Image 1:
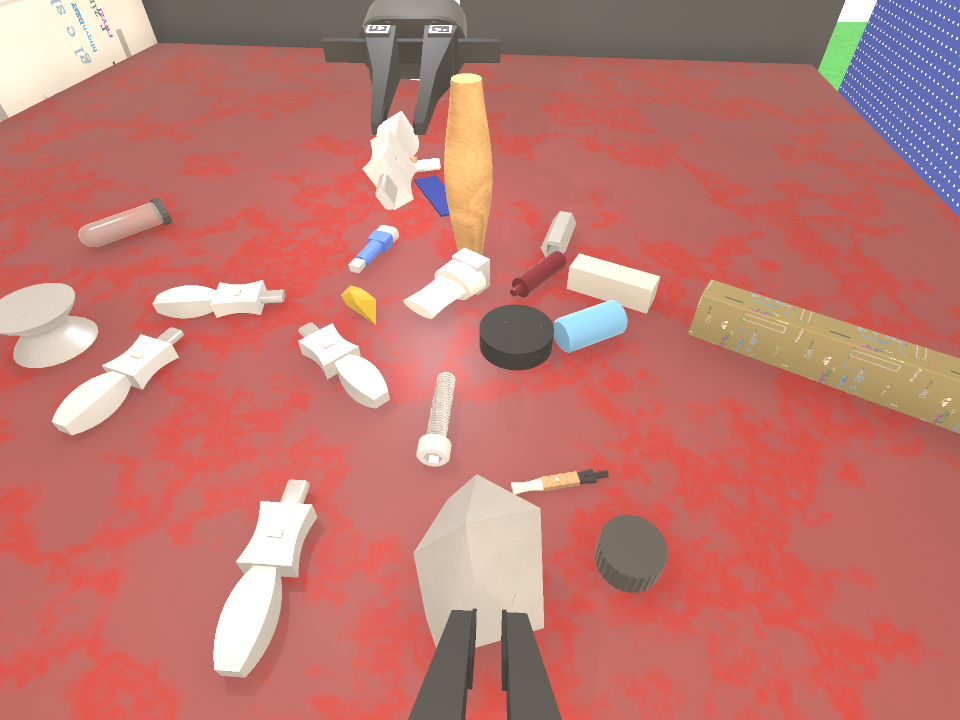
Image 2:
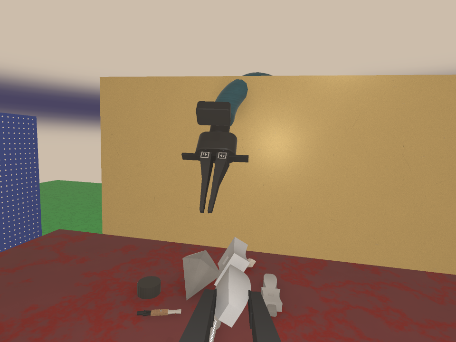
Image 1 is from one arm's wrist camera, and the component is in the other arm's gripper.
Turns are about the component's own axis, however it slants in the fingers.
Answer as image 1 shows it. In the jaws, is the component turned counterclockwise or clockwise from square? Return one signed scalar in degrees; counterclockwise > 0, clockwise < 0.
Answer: +29.8
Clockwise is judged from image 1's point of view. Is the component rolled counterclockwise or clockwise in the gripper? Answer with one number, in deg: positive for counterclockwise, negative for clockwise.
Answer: +29.8
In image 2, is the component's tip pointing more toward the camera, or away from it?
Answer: away
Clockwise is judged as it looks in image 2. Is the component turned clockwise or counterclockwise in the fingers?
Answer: clockwise
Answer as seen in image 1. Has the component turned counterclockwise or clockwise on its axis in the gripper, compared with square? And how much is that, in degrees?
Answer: 29.8° counterclockwise
